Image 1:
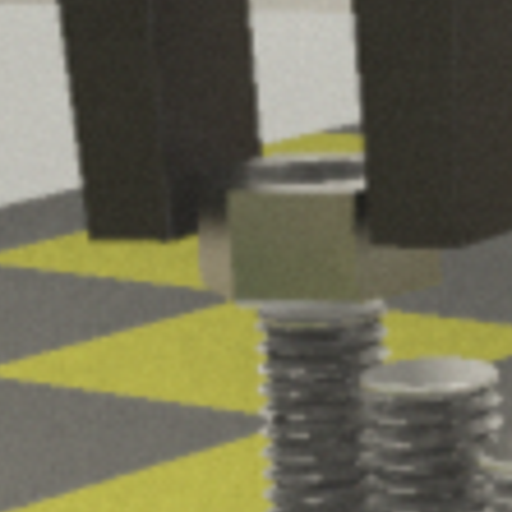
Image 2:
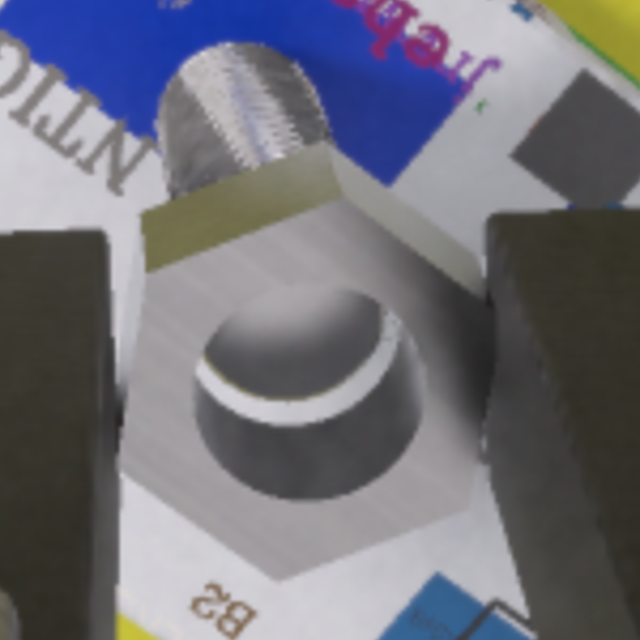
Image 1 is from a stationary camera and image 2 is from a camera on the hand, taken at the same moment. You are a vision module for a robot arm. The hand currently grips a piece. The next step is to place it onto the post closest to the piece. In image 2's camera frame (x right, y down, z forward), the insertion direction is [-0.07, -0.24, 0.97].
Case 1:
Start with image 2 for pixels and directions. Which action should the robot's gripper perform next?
It's lined up and straight, so slide it straight on.
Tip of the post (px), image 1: (321, 306)
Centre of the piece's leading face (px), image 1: (320, 284)
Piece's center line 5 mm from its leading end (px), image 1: (317, 218)
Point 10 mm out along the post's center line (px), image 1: (315, 174)
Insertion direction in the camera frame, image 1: [0.04, 0.99, 0.12]
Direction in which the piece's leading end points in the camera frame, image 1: [0.04, 0.99, 0.12]
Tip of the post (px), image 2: (288, 311)
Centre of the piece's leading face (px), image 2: (291, 323)
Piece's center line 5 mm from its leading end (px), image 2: (302, 363)
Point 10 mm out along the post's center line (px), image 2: (310, 393)
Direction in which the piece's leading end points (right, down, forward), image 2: [-0.07, -0.24, 0.97]
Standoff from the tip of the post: 1.7 mm
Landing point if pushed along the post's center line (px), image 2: (288, 310)
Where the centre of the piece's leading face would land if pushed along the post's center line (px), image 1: (321, 306)
